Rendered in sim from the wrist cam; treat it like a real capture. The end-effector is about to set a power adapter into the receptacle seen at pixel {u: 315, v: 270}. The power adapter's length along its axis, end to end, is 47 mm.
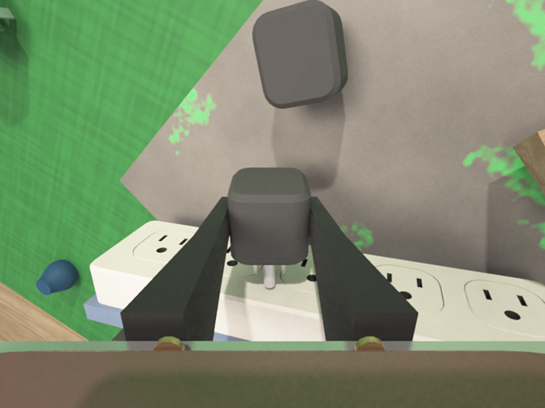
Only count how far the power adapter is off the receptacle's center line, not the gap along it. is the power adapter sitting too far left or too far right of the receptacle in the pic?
too far left
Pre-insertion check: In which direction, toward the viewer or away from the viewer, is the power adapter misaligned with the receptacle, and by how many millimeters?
Toward the viewer, 9 mm
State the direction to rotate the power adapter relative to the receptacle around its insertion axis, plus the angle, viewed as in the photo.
clockwise, 18°
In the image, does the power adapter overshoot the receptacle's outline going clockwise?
No.
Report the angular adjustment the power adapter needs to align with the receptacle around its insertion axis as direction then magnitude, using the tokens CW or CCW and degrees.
CW 18
